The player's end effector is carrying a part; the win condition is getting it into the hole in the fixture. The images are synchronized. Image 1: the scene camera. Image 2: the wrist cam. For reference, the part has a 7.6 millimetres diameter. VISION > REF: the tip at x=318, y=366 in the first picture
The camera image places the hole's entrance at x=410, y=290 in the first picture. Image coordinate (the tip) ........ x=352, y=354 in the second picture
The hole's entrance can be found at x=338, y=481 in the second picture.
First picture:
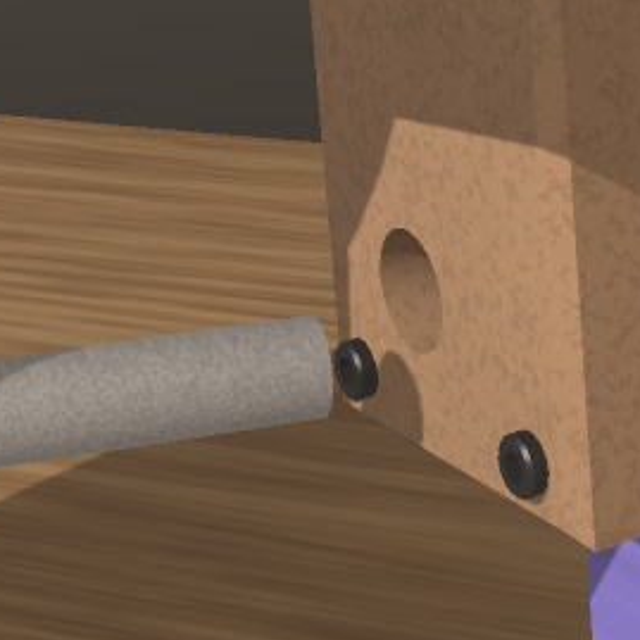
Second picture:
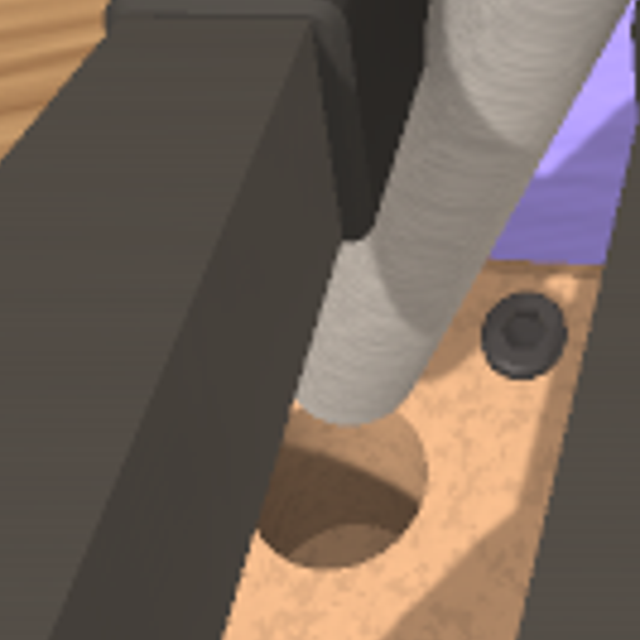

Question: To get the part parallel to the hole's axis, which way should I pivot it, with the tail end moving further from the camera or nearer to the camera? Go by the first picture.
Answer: Nearer

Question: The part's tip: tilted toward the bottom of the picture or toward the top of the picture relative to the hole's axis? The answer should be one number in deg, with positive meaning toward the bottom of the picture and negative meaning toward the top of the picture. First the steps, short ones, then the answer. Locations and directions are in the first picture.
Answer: Tip at x=318, y=366
20 mm back along its center line: x=44, y=406
If it were straight, that would be at x=61, y=436
The difference has a component of 33.3 px toward the top of the picture
At about 14.2 px/mm, that's 33.3 / 14.2 = 2.3 mm
Its tail end leans asin(2.3 / 20) = 7° that way, so its tip points toward the bottom of the picture
Answer: +7

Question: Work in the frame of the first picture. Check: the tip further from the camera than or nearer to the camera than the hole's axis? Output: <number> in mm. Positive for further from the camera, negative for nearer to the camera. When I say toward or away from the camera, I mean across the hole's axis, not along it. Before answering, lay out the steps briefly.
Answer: The first picture: tip at x=318, y=366, hole at x=410, y=290
The second picture: tip at x=352, y=354, hole at x=338, y=481
Let g be the gap along the axis, d the offset away from the first picture's camera, and s the offset downward in the first picture
s ≈ 3.7 mm
In the first picture it looks 7.9 mm out along the axis: 0.9 g + 0.43 d = 7.9
In the second picture it looks 1.3 mm across the axis (right is positive): 0.99 d - 0.12 s = 1.3
Solving: g = 7.9 mm, d = 1.8 mm
Answer: +1.8

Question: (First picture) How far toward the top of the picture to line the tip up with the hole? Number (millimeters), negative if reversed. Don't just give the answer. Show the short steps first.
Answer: Tip at x=318, y=366, hole at x=410, y=290
Gap along the axis ≈ 7.9 mm
Pushed straight in, it lands at x=412, y=340
Its miss has a component of 48.6 px toward the bottom of the picture
Scale that way ≈ 13.22 px/mm
Offset = 48.6 / 13.22 = 3.7 mm
Answer: +3.7
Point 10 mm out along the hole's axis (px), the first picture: x=290, y=322
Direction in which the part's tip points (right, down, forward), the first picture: [0.91, -0.08, 0.42]
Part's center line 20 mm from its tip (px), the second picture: x=417, y=224
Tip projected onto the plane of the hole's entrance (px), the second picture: x=356, y=409

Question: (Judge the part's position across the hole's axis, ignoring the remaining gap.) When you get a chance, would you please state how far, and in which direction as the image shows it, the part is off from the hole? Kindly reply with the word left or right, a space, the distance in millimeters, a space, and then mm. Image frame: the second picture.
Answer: right 1.3 mm
